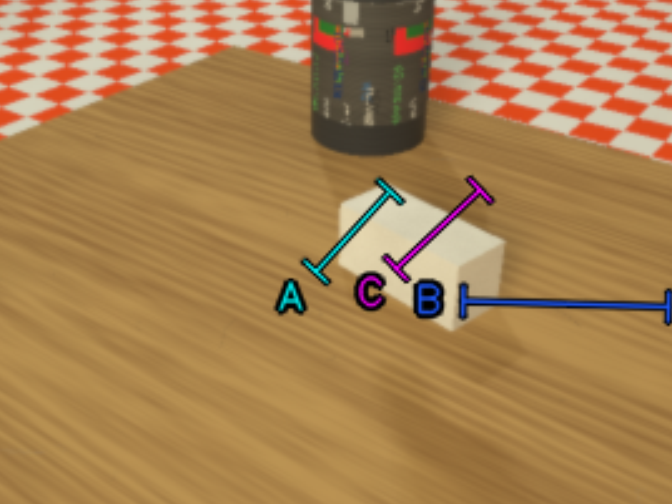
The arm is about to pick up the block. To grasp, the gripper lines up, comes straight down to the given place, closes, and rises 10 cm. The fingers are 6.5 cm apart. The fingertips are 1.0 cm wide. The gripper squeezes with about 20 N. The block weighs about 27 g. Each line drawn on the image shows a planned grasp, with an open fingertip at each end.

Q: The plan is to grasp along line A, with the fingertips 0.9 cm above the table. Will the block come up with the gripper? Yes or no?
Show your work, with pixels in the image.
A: Open fingertips: [315, 271] and [390, 191]
Way in: clear.
The fingers overlap it by 1.6 cm from their tips.
They meet a corner or a slope.
That's too steep for friction to hold.
Answer: No
